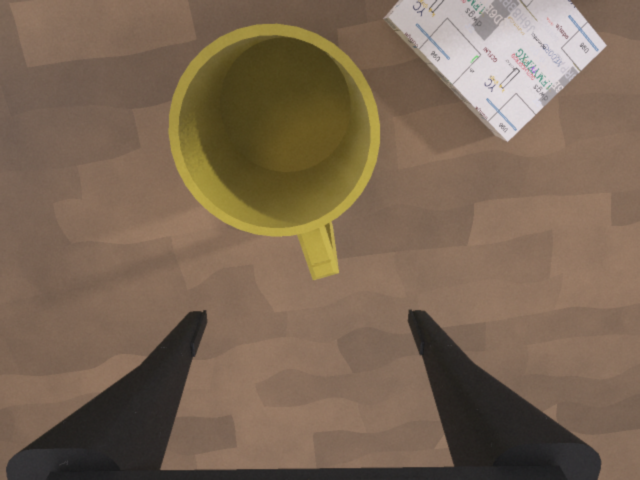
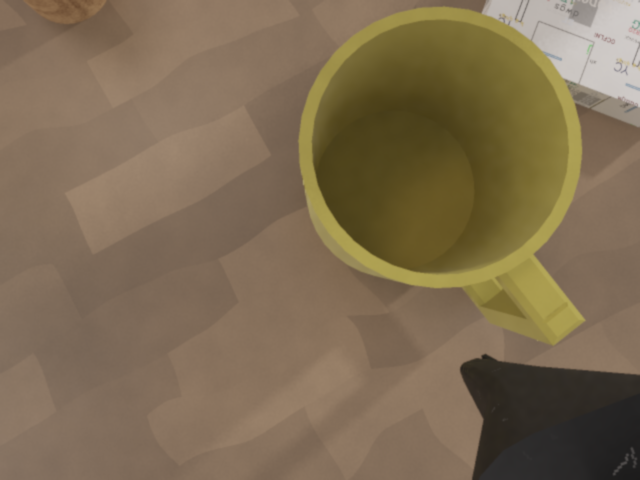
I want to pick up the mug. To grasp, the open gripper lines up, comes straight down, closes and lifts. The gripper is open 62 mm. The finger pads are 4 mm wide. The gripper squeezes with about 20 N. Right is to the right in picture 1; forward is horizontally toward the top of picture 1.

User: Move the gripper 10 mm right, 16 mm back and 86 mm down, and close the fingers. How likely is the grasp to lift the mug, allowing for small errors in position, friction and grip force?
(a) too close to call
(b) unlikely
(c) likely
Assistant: a
